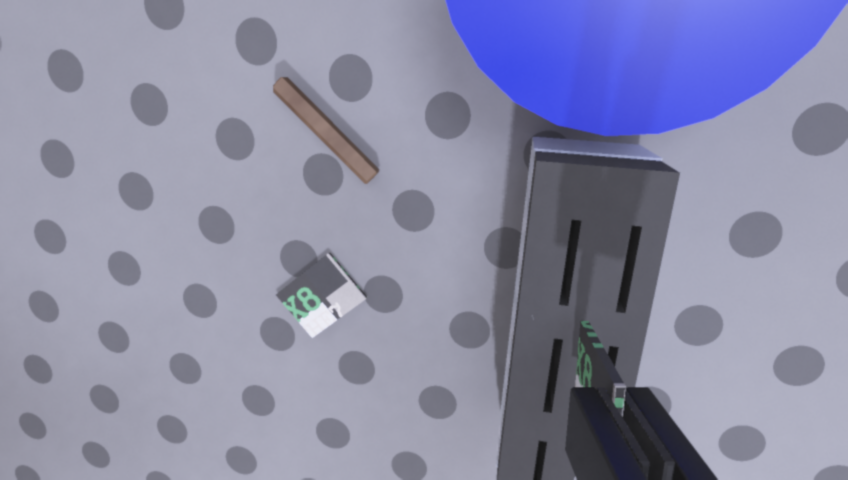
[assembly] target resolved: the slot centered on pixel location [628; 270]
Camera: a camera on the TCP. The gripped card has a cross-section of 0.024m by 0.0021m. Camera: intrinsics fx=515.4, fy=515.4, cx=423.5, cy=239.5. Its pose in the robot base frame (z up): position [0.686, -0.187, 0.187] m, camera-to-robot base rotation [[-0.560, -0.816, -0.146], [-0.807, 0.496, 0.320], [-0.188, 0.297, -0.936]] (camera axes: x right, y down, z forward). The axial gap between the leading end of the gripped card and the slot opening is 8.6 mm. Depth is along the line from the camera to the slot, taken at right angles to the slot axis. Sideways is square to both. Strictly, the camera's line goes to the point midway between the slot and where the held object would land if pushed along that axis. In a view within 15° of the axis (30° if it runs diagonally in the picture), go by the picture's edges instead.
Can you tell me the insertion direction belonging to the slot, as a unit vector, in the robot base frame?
[0.00, 0.00, -1.00]
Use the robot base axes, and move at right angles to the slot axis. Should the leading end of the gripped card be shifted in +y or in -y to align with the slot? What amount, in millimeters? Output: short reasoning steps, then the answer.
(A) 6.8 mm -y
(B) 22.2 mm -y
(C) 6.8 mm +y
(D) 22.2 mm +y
Move right ≈ 18.6 mm, along [-0.23, -0.97, 0.00]
Move away from the camera ≈ -18.0 mm, along [-0.97, 0.23, 0.00]
y: 18.6 × -0.97 + -18.0 × 0.23 = -22.2 mm
Answer: B
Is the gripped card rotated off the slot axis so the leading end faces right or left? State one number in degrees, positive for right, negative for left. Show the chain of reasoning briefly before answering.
Leading end at (580, 362)
10 mm back along its center line: (589, 382)
If it were straight, that would be at (584, 383)
The difference has a component of 5.1 px right
At about 4.17 px/mm, that's 5.1 / 4.17 = 1.2 mm
Its tail end leans asin(1.2 / 10) = 7° that way, so its leading end points left
Answer: -7
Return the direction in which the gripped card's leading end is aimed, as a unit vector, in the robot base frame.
[0.03, 0.12, -0.99]
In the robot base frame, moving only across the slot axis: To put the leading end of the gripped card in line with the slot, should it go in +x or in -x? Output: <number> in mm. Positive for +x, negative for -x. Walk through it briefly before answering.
Move right ≈ 18.6 mm, along [-0.23, -0.97, 0.00]
Move away from the camera ≈ -18.0 mm, along [-0.97, 0.23, 0.00]
x: 18.6 × -0.23 + -18.0 × -0.97 = 13.2 mm
Answer: 13.2
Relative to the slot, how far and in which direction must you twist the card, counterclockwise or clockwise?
Twist it 4° clockwise.
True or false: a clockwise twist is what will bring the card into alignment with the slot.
True
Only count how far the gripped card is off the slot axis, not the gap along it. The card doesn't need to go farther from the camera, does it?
No, it doesn't.
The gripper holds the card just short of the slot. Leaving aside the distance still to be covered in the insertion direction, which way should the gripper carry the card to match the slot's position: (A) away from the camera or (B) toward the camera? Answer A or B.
B
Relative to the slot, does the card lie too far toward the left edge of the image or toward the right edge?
It lies too far toward the left edge.
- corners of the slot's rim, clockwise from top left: (631, 225), (642, 226), (625, 313), (615, 312)
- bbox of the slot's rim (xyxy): [615, 225, 642, 313]
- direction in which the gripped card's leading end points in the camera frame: [0.07, -0.26, 0.96]
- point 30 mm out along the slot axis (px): (655, 321)
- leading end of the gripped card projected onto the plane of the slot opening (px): (578, 346)
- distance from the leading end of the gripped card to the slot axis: 25.9 mm
